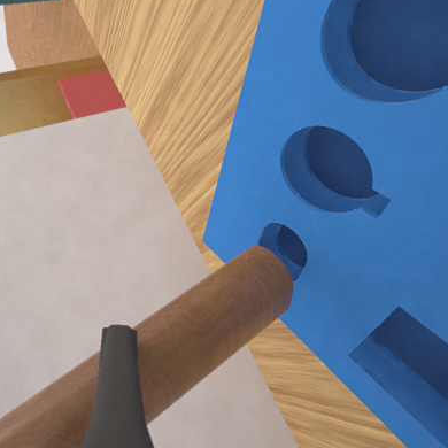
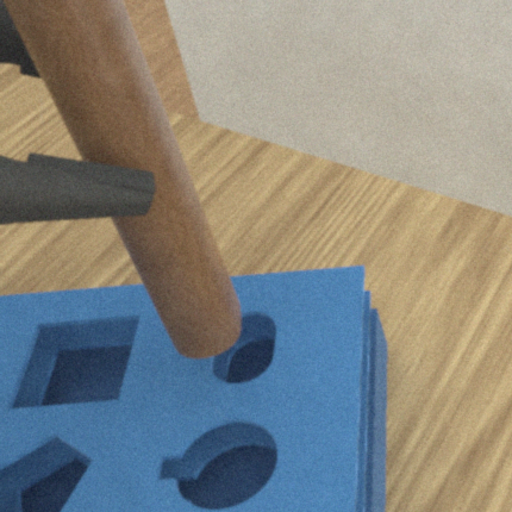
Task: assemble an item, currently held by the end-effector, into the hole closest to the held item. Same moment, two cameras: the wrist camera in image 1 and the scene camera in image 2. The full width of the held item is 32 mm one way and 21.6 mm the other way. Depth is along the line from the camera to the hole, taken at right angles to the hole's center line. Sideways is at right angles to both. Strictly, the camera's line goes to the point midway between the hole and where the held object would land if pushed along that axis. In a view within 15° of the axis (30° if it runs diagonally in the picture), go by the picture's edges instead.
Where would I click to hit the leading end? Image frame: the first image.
x=267, y=278
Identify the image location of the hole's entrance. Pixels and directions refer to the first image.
x=279, y=254
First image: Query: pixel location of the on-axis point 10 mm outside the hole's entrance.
x=263, y=264
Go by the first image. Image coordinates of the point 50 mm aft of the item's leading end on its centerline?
x=166, y=354
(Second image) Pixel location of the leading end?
x=208, y=324
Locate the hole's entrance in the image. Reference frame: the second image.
x=243, y=346
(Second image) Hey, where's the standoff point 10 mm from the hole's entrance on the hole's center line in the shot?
x=235, y=328
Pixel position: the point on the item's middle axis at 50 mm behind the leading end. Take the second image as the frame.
x=152, y=197
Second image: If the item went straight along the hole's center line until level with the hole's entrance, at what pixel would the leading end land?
x=223, y=355
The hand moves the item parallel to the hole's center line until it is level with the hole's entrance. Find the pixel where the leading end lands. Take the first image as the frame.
x=294, y=260
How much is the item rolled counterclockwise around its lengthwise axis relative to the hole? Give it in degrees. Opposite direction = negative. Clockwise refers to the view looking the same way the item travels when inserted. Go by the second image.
9
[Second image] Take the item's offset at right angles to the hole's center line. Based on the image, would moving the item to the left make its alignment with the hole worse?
Yes
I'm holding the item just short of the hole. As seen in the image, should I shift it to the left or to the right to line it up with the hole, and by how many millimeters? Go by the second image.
To the right, 7.4 mm
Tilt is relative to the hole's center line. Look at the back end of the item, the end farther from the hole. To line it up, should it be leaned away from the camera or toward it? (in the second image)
Toward it
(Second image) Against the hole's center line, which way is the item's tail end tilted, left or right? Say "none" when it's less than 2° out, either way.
right
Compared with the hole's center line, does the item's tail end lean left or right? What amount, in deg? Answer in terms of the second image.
right, 3°
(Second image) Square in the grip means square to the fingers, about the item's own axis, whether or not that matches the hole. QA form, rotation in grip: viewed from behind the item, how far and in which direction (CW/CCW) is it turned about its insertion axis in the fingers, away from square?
3° CW
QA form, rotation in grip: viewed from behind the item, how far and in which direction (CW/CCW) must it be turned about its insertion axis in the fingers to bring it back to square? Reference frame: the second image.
3° CCW
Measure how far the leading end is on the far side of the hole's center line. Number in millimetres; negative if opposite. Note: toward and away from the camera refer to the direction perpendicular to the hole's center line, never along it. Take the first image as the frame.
-5.2
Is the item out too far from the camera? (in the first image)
No
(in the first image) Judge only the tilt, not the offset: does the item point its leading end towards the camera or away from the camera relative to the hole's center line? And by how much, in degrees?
towards, 6°
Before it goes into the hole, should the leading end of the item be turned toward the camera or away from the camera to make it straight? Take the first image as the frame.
away
